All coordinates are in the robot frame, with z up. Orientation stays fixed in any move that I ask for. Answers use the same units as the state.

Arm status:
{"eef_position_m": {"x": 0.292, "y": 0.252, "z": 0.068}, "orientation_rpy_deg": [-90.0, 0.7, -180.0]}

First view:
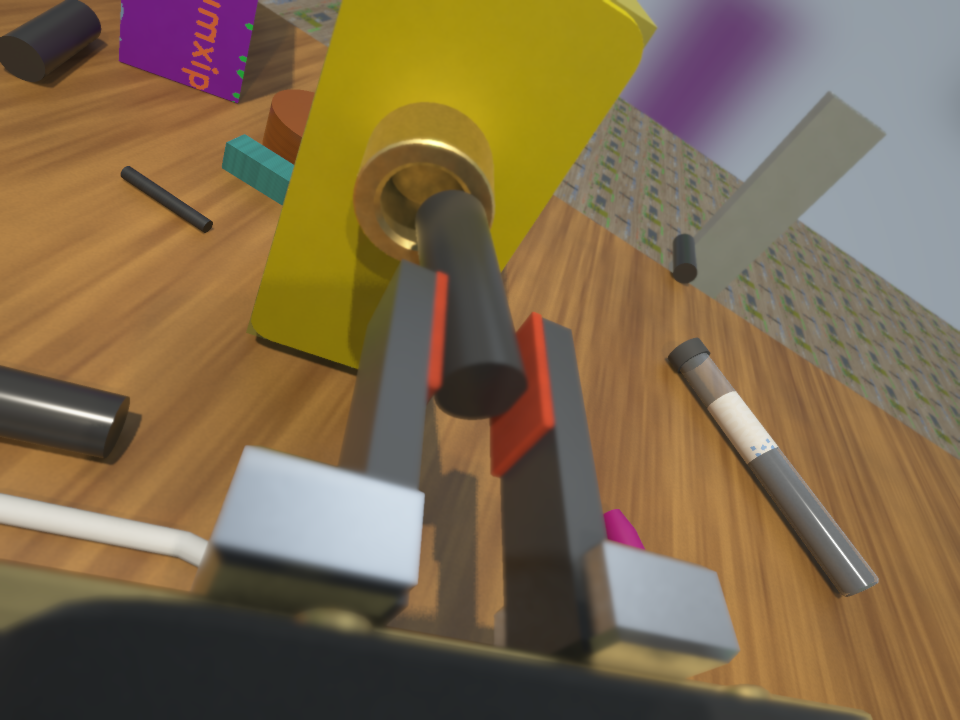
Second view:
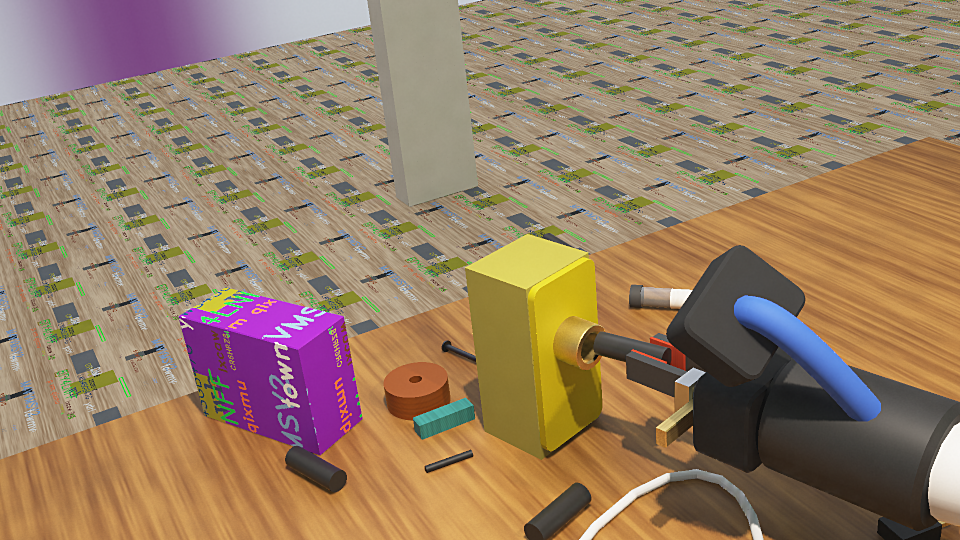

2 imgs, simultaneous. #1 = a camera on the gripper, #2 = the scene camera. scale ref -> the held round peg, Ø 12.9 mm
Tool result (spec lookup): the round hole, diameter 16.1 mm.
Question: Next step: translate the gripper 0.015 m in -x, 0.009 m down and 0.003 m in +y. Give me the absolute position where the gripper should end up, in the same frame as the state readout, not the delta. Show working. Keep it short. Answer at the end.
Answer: Now at {"x": 0.292, "y": 0.252, "z": 0.068}
Move by {"x": -0.015, "y": 0.003, "z": -0.009}
x: 0.292 - 0.015 = 0.277
y: 0.252 + 0.003 = 0.255
z: 0.068 - 0.009 = 0.059
=> {"x": 0.277, "y": 0.255, "z": 0.059}
